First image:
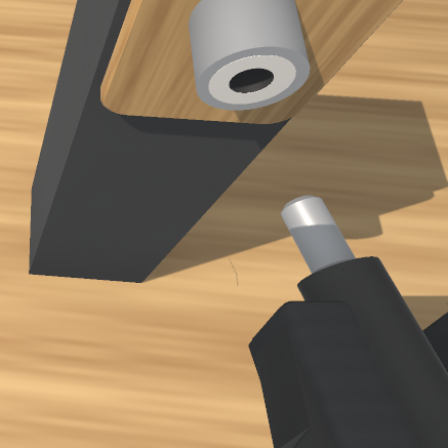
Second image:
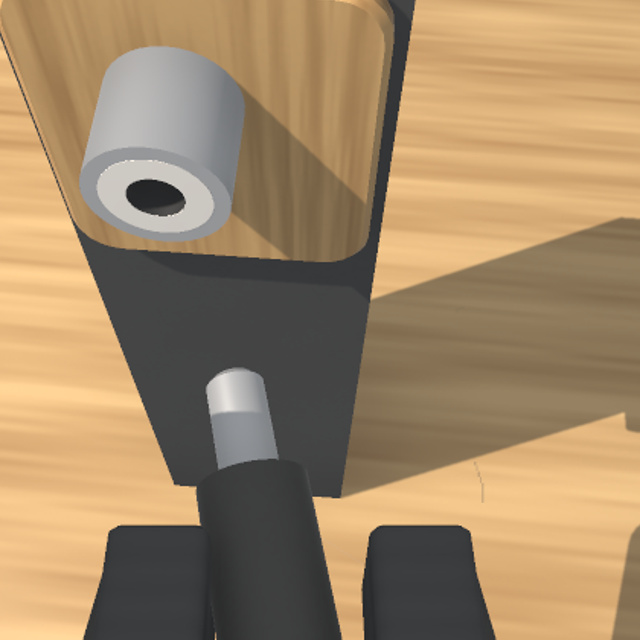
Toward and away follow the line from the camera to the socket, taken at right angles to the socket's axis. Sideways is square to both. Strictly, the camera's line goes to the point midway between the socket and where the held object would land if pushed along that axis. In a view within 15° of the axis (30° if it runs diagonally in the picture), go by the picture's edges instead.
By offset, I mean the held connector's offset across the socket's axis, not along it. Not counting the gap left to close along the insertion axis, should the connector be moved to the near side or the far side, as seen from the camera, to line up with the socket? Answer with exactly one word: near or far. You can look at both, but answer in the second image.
near

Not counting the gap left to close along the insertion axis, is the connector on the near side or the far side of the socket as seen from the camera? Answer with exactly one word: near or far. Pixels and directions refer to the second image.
far

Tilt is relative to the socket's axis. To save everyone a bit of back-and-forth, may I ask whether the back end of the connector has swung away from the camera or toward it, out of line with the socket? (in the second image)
Toward

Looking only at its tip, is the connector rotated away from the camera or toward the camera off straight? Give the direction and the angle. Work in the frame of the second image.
Away from the camera, 7°

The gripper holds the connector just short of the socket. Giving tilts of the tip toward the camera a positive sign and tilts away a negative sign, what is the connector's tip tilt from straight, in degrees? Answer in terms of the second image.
-7°

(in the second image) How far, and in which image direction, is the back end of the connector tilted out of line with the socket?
14° to the right

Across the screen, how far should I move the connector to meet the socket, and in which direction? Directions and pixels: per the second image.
10 mm to the left
